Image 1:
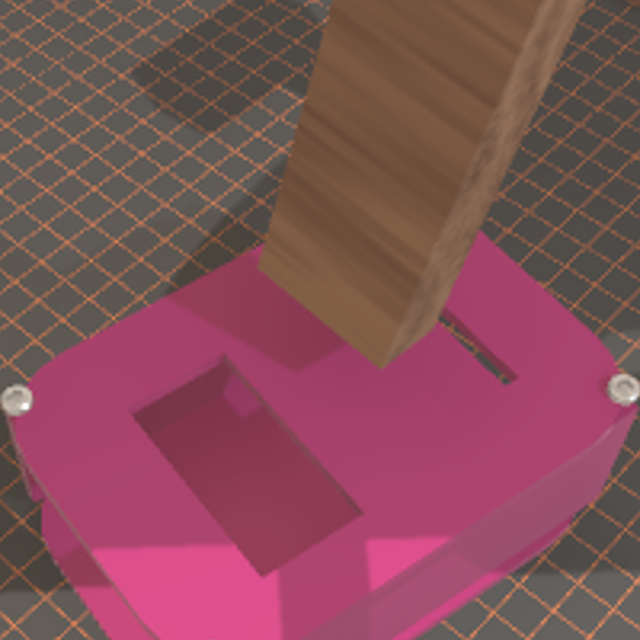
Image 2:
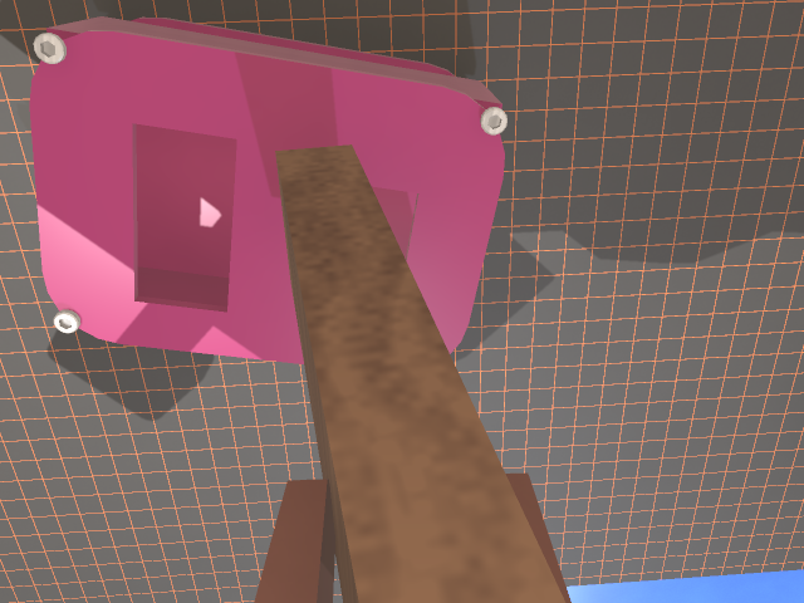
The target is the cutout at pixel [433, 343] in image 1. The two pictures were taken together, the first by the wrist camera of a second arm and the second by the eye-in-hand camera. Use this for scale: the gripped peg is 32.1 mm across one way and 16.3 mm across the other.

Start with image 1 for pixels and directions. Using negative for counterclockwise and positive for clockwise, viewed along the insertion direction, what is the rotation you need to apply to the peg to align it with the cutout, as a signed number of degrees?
+11°

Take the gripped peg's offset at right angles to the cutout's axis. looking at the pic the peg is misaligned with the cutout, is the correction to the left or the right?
to the right

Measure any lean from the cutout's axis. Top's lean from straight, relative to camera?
5° away from the camera.

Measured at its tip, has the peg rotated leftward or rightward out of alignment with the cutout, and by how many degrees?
Leftward, 10°

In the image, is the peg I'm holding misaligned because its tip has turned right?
No
